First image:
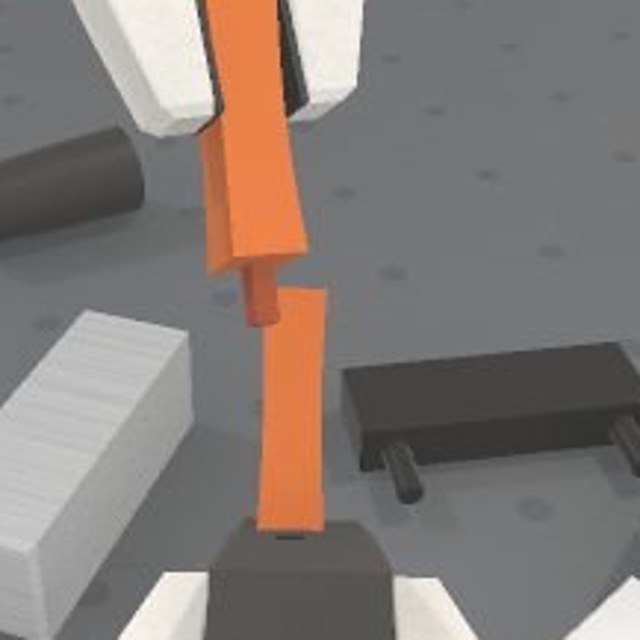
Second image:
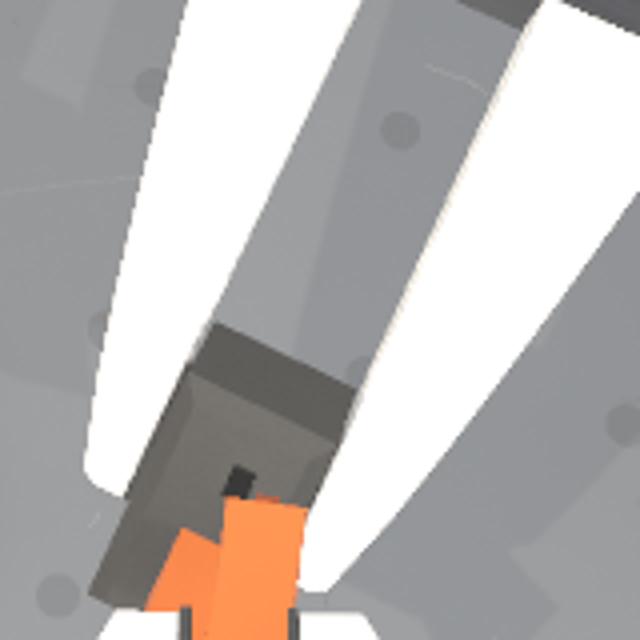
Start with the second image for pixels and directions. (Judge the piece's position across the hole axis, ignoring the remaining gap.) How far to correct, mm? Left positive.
3.9 mm
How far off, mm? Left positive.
-3.9 mm
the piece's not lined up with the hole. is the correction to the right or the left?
to the left
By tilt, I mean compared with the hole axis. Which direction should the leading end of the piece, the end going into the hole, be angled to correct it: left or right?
right
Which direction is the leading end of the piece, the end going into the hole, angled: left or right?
left
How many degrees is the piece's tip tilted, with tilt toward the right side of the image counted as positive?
-8°
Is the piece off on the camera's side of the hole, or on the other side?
the camera's side
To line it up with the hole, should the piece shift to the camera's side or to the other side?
the other side
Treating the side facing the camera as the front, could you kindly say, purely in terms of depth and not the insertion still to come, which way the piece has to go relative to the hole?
Toward the back
